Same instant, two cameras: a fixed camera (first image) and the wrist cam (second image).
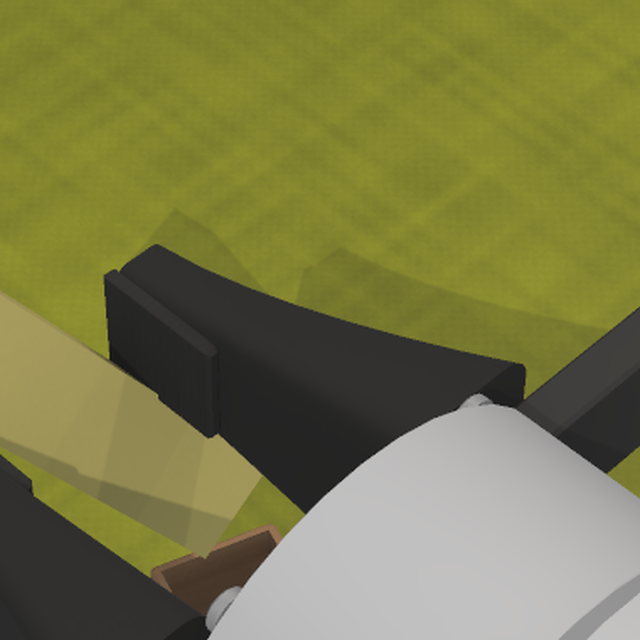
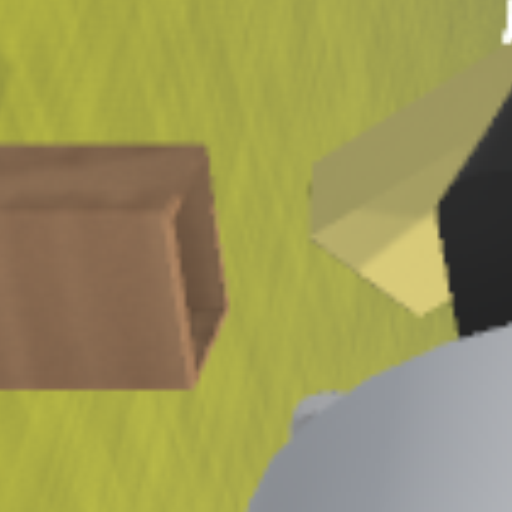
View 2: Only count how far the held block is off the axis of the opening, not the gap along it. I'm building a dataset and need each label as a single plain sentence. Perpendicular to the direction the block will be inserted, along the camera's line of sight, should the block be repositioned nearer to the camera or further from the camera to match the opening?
It should be repositioned nearer to the camera.

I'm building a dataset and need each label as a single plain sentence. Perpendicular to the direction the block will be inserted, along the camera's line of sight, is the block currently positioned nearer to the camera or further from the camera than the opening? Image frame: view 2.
It is positioned further from the camera.

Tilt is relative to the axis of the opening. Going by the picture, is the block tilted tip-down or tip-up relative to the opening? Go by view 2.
tip-down

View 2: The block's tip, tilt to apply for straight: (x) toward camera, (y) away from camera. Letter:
x

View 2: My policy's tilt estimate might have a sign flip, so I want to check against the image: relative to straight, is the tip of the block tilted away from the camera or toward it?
The tip is tilted away from the camera.

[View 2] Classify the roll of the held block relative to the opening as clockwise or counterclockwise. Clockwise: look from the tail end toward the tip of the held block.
counterclockwise

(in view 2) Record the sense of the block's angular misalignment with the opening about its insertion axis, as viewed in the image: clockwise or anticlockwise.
anticlockwise
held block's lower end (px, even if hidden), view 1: (219, 497)
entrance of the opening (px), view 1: (230, 577)
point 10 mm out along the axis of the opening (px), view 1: (229, 529)
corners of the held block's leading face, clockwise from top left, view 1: (229, 445), (264, 470), (208, 551), (175, 525)
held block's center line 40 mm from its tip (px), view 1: (37, 390)
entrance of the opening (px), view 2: (201, 264)
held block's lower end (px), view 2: (357, 245)
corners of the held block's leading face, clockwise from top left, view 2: (310, 182), (403, 251), (404, 307), (308, 239)
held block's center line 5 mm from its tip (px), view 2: (402, 219)
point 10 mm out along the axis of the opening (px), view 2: (317, 264)
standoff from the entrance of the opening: 12.8 mm
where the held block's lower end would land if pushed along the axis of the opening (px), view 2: (210, 245)
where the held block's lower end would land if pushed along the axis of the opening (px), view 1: (221, 560)

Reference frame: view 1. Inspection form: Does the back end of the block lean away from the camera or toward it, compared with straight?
The back end leans 17° toward the camera.

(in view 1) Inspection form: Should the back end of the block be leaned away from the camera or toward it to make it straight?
The back end should be leaned 17° away from the camera.
